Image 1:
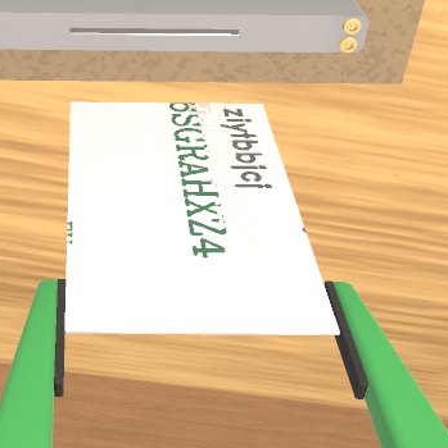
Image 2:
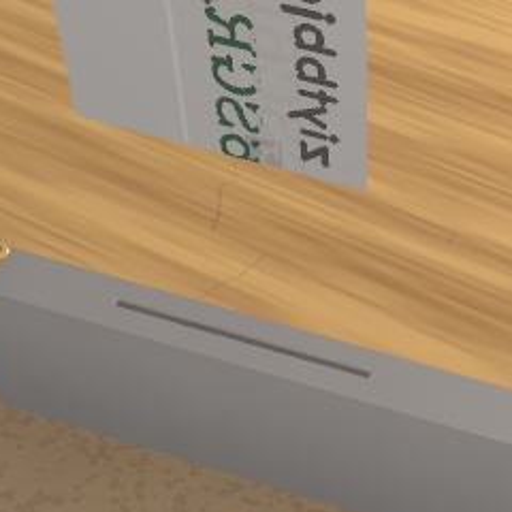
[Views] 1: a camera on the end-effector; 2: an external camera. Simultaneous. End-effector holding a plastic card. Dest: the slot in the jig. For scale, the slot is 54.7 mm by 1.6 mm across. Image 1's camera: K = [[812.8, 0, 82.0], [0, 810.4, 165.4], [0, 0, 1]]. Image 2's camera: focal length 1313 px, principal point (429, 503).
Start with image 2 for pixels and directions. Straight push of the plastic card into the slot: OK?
Yes. It's lined up and straight, so slide it straight in.
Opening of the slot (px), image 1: (154, 31)
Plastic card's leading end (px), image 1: (166, 103)
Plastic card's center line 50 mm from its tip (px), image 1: (184, 216)
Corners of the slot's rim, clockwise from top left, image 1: (73, 28), (236, 30), (235, 34), (73, 33)
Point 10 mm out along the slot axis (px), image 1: (156, 46)
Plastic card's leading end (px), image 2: (219, 151)
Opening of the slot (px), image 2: (239, 337)
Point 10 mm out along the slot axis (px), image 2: (235, 300)
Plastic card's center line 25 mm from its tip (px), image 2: (203, 20)
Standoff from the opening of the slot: 45.0 mm
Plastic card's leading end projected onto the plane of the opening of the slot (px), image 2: (240, 337)
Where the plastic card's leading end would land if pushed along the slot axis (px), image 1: (155, 31)
